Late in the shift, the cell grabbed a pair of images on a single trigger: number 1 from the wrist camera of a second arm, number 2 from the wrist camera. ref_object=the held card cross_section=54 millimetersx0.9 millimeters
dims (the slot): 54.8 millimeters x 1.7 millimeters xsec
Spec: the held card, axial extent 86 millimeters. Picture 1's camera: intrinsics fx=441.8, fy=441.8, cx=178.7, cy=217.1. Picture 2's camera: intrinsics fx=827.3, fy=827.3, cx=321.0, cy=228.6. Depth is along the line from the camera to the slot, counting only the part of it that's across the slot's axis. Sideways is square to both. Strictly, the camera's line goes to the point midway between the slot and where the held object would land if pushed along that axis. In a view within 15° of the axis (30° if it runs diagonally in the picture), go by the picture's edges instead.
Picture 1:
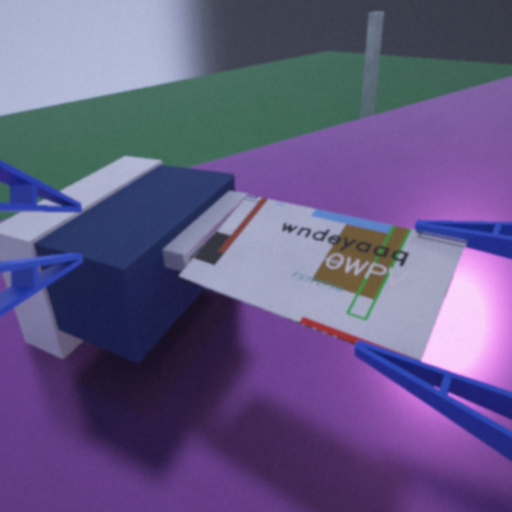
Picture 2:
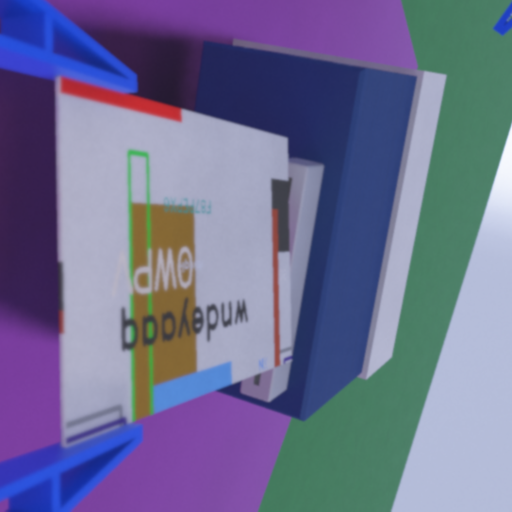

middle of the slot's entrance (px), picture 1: (220, 228)
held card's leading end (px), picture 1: (216, 232)
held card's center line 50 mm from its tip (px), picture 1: (330, 265)
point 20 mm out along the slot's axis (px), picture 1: (262, 237)
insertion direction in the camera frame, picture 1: [-0.85, -0.16, 0.51]
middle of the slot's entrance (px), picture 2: (272, 283)
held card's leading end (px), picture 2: (288, 249)
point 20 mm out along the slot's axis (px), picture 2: (234, 300)
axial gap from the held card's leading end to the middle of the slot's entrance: 3.6 mm
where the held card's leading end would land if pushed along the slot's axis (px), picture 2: (294, 247)
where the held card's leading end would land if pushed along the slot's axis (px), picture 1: (208, 231)
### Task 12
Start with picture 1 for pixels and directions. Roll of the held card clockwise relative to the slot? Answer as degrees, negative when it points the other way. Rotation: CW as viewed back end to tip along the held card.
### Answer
-14.4
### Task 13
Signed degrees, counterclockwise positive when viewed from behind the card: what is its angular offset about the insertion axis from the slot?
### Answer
+14.4
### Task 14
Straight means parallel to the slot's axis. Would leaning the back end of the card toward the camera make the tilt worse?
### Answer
Yes
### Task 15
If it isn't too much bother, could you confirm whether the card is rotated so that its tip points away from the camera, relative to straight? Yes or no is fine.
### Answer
Yes
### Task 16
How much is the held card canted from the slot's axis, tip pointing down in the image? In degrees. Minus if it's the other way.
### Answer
-3.7
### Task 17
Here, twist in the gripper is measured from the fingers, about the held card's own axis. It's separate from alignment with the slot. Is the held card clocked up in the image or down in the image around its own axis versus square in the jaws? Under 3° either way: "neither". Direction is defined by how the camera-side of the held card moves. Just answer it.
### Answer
neither
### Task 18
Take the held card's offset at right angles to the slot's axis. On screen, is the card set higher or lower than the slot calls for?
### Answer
lower
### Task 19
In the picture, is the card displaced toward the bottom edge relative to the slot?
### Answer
Yes
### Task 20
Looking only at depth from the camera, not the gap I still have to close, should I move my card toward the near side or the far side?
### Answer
Toward the far side.
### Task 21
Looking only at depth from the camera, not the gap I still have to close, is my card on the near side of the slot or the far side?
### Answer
It's on the near side.
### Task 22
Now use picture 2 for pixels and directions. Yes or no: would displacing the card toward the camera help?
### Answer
No
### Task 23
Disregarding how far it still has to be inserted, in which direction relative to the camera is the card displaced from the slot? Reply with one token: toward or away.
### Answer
toward
